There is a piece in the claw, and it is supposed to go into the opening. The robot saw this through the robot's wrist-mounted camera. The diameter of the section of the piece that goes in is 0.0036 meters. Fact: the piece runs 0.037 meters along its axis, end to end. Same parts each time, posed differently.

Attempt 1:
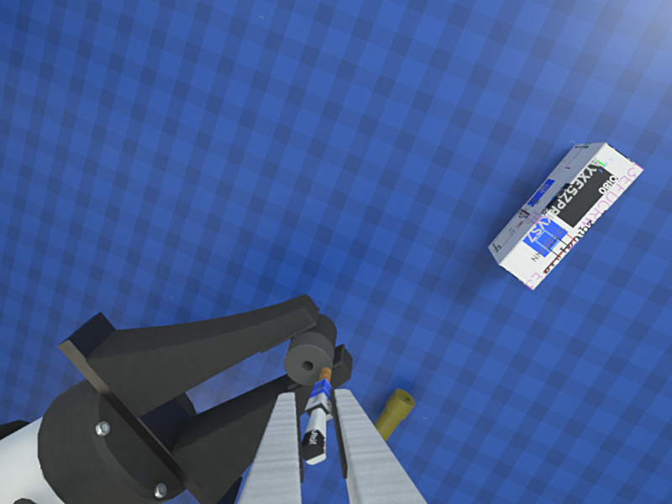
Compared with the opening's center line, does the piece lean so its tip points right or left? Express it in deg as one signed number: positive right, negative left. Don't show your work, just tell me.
-0.1
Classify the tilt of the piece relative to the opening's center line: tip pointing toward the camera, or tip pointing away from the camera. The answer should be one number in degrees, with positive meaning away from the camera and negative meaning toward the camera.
-0.1

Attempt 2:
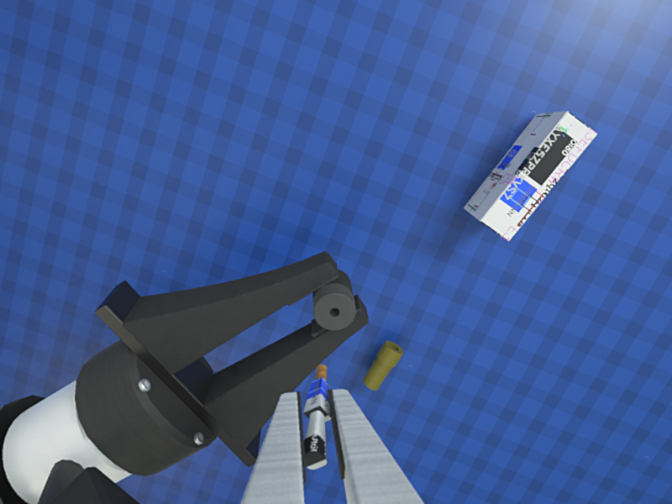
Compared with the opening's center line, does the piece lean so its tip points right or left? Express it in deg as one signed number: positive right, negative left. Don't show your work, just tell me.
5.3
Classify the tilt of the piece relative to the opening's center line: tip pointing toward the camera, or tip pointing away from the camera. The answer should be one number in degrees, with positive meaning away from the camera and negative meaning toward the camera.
-2.9

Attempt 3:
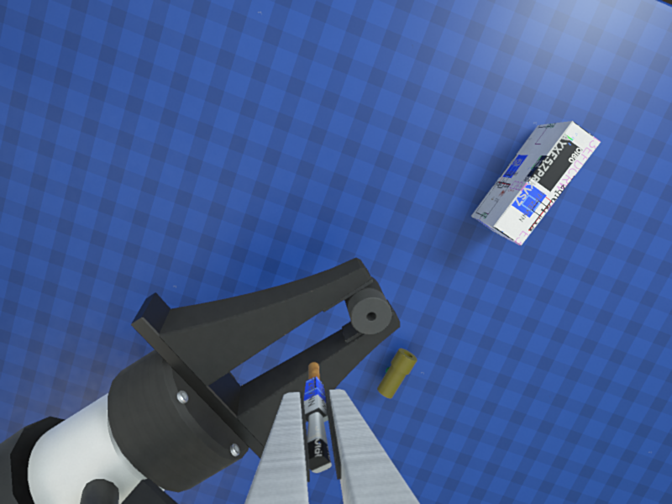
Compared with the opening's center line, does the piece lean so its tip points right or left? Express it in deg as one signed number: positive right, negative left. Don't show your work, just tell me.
4.7
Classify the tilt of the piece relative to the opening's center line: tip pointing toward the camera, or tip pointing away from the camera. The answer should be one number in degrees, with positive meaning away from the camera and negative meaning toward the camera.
-8.8

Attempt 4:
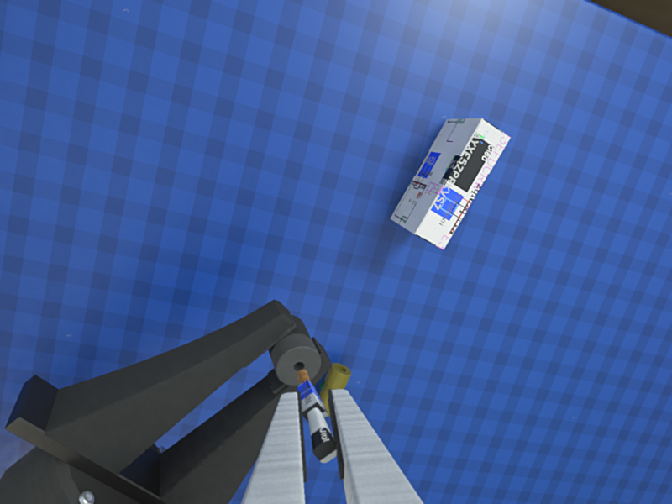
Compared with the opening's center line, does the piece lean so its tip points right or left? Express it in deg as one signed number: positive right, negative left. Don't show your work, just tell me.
3.0
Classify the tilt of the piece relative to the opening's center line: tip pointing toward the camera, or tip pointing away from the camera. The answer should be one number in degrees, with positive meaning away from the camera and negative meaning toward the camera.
5.3

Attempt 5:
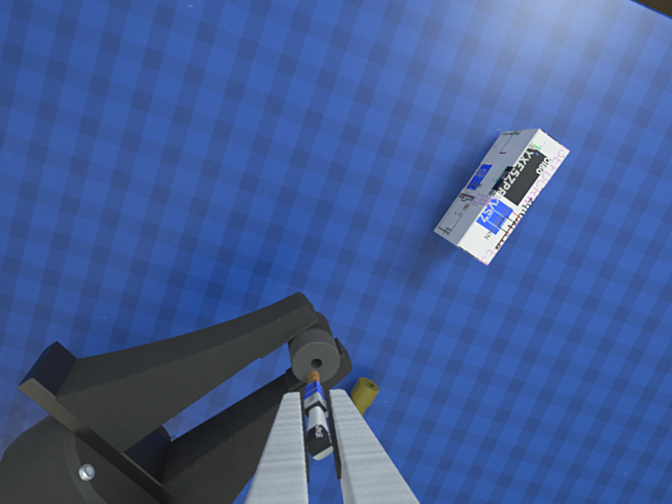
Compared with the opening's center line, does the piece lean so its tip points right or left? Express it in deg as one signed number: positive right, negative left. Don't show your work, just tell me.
4.4
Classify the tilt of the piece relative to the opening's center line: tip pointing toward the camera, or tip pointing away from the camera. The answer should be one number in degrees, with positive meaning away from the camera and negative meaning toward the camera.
6.4

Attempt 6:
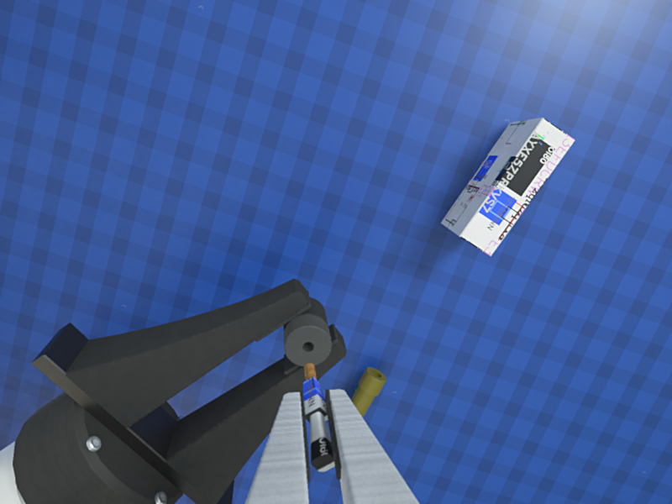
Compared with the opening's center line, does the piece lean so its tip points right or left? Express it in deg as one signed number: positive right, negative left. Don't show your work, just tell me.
-1.8
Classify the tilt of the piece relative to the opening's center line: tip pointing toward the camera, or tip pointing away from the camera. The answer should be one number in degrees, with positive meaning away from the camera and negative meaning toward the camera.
-9.0

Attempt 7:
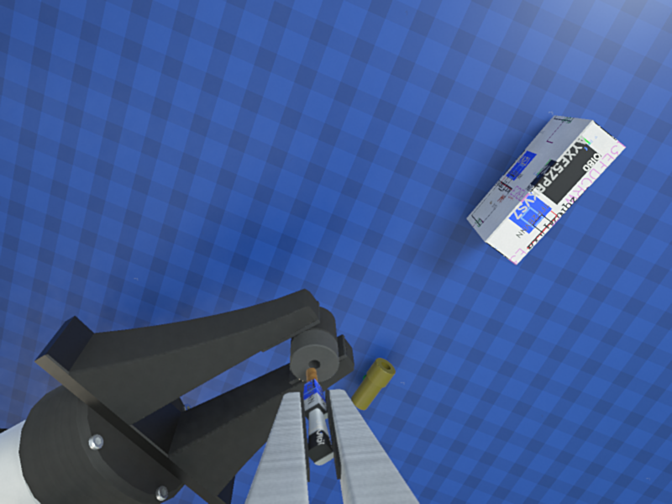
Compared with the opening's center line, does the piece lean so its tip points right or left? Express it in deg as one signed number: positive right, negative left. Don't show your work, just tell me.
-3.8
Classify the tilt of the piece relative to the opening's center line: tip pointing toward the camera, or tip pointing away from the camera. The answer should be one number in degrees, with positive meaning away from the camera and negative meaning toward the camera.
6.8

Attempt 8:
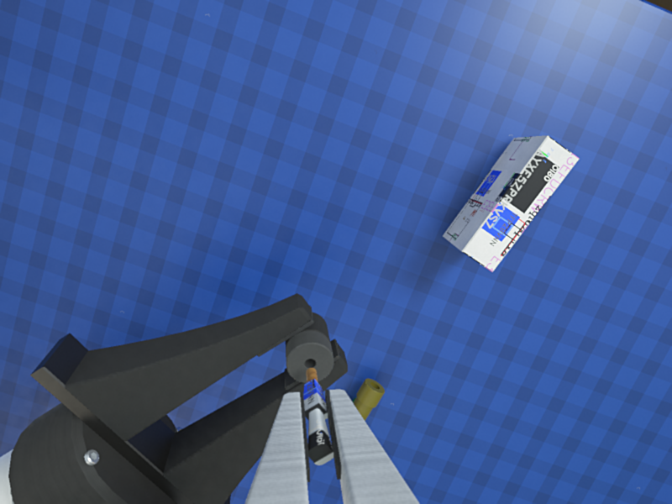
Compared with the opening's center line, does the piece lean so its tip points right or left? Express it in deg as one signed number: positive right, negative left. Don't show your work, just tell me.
0.0
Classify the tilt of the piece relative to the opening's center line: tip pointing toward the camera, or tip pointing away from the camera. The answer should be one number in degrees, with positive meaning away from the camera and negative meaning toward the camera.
0.0
